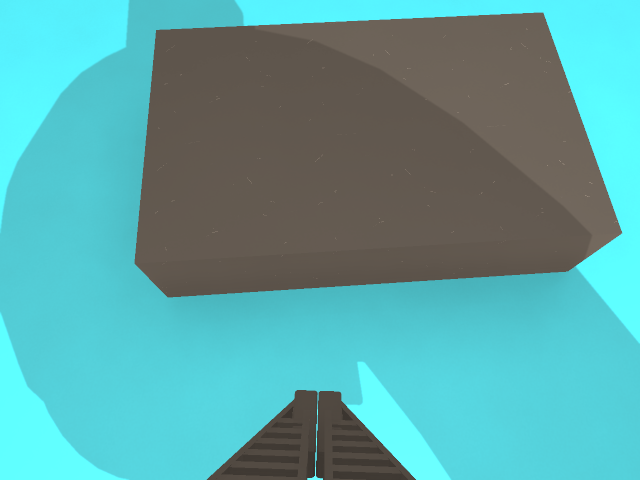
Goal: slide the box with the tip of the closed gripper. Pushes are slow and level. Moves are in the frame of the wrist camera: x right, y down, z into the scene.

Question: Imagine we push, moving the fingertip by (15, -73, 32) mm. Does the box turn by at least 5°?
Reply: No

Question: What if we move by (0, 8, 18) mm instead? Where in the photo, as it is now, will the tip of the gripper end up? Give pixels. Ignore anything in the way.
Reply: (318, 409)
